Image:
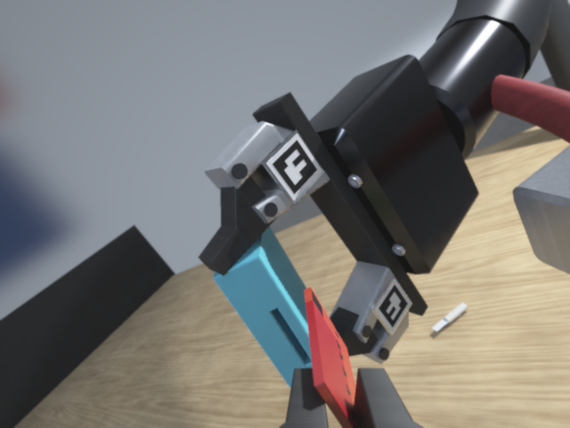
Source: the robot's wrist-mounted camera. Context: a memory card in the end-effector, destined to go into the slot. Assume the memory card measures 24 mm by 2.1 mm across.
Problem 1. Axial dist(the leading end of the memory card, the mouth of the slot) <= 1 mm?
no
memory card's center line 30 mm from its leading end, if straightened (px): [343, 415]
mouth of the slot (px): [292, 338]
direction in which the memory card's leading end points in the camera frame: [-0.01, -0.37, 0.93]
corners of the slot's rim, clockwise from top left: [270, 312], [277, 308], [312, 362], [305, 365]
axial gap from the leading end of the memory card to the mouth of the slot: 7 mm
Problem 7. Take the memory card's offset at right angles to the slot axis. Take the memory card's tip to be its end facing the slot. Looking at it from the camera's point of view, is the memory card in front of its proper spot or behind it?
front
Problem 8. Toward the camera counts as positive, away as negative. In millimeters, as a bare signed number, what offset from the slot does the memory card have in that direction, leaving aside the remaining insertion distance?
12
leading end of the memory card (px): [326, 319]
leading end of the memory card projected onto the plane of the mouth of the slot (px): [323, 304]
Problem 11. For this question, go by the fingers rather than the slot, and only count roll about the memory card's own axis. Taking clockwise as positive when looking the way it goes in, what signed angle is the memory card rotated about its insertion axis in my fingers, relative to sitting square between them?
-28°
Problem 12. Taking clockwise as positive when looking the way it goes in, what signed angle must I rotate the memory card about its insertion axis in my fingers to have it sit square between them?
28°
